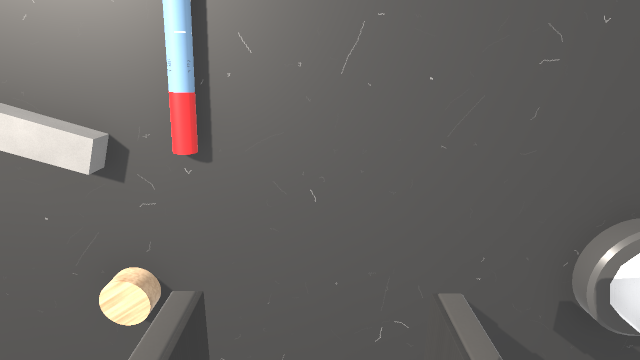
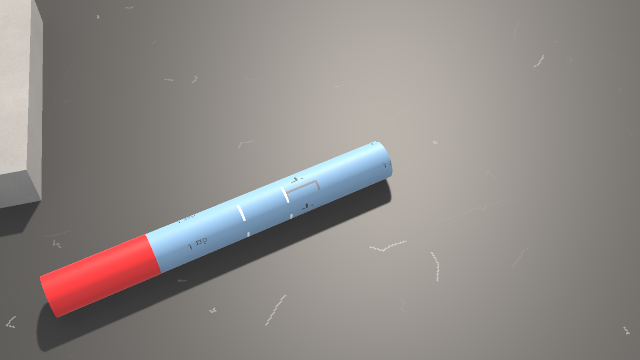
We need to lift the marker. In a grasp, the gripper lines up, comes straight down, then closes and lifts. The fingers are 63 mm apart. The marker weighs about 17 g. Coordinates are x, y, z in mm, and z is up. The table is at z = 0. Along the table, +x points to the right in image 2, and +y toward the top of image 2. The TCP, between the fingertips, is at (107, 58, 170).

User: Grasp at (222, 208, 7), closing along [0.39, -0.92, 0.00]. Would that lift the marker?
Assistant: No

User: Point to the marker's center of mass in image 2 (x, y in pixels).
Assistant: (225, 224)
